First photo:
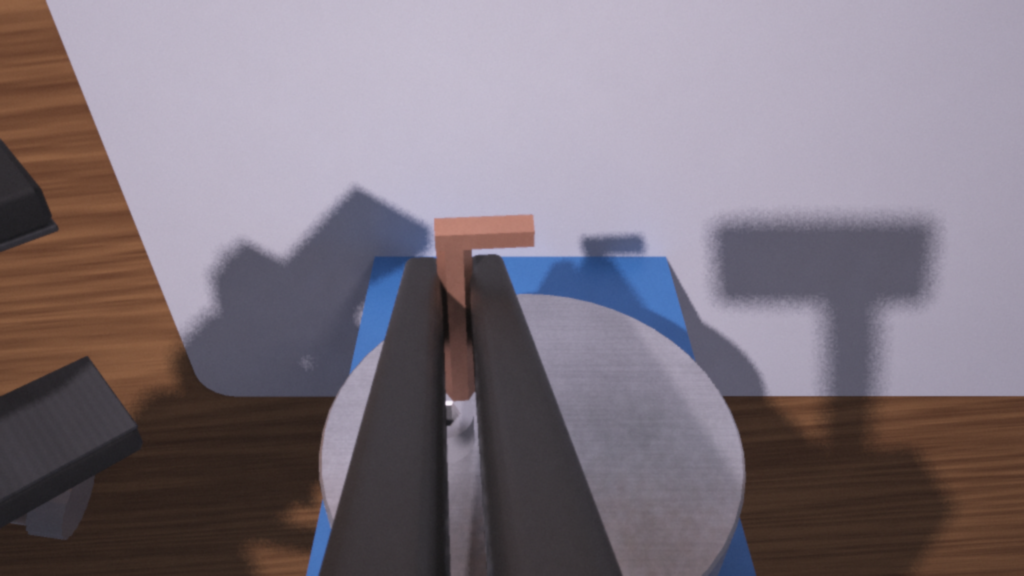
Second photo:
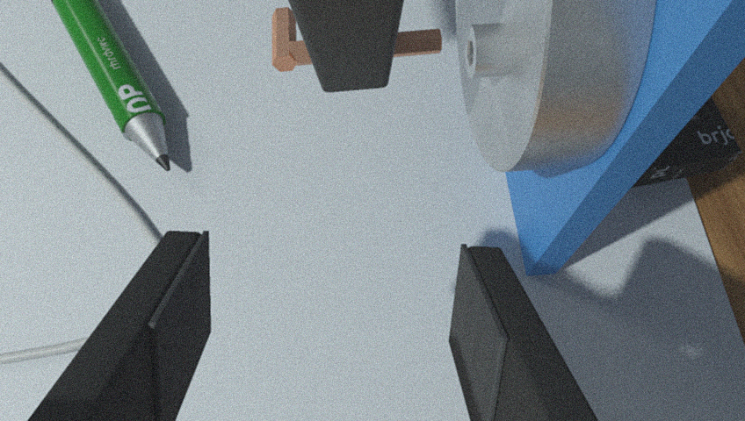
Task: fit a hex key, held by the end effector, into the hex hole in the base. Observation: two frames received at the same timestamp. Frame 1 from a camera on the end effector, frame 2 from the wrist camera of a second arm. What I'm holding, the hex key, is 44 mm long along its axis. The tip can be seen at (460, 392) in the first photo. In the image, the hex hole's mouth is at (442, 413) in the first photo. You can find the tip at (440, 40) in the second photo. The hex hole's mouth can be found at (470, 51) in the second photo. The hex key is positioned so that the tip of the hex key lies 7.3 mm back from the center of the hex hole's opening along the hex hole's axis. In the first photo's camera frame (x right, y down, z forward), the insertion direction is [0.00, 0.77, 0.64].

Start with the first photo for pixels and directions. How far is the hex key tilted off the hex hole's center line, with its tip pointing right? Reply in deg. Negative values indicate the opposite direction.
0
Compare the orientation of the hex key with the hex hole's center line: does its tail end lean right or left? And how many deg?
0°
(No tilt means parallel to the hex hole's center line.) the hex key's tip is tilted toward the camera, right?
yes
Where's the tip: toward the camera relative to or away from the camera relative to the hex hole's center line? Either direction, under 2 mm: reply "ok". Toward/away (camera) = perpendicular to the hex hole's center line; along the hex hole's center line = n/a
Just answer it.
ok
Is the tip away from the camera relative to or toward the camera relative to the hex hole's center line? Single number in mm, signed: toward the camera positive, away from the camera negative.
0.5
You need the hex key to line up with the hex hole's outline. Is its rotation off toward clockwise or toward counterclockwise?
It's off toward counterclockwise.
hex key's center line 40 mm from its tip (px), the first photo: (453, 239)
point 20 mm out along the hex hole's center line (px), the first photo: (437, 350)
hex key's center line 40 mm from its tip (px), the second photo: (288, 54)
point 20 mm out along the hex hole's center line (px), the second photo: (393, 56)
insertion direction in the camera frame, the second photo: [1.00, -0.07, 0.05]
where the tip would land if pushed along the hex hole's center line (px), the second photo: (467, 39)
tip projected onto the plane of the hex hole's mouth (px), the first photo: (461, 414)
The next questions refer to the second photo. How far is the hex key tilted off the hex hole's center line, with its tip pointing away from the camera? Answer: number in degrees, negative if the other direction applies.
-2
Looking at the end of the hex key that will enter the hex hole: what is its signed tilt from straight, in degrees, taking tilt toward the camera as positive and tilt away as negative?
2°
